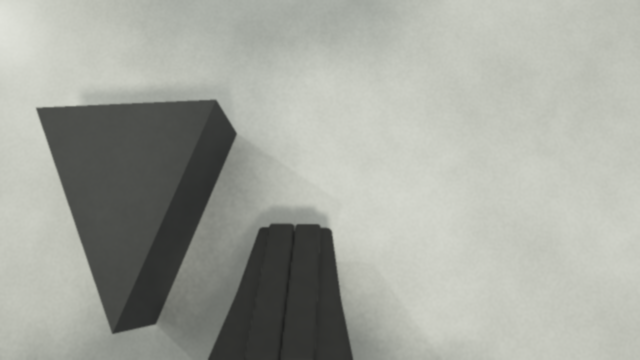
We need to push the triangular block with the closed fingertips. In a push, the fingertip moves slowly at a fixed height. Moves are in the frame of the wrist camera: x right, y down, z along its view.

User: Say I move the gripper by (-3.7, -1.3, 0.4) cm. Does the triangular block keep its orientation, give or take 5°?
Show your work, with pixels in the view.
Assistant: The push goes from (295, 245) to (161, 194).
In the view, it goes mostly left.
The center of mass is at (143, 186). Projected to the push's height, it's at (153, 191).
The push's line passes through the center of mass.
Pushing left, through the center of mass, slides it with almost no turn.
Answer: Yes.

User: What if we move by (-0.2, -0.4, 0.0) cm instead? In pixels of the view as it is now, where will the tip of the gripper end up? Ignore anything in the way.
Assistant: (287, 232)

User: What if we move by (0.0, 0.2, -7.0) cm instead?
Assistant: (263, 355)

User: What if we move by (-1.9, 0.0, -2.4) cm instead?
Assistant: (198, 261)

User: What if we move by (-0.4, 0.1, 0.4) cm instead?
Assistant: (281, 247)
